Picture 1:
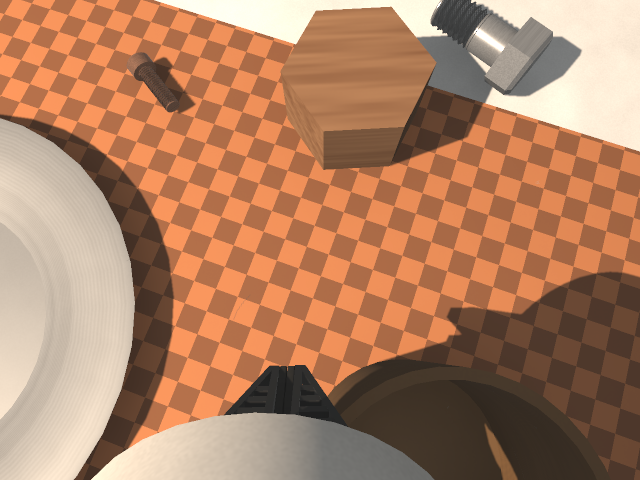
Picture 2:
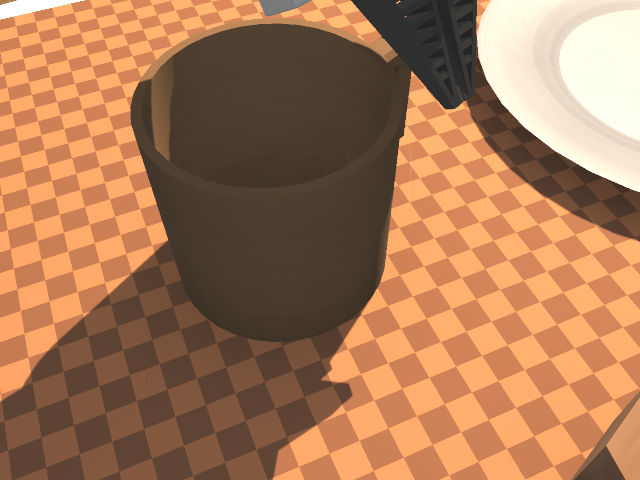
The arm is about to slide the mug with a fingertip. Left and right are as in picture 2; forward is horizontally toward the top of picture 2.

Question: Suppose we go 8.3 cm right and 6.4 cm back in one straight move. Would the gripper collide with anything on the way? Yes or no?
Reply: No
